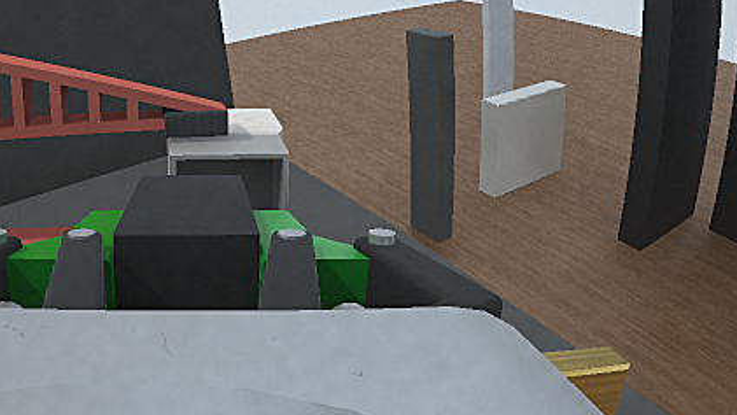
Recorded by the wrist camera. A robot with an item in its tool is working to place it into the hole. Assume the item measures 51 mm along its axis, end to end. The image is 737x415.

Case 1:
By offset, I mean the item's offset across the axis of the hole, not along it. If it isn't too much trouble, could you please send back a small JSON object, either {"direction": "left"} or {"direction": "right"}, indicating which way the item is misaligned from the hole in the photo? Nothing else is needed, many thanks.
{"direction": "left"}
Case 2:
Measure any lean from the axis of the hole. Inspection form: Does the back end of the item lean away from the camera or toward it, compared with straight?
The back end leans 6° toward the camera.
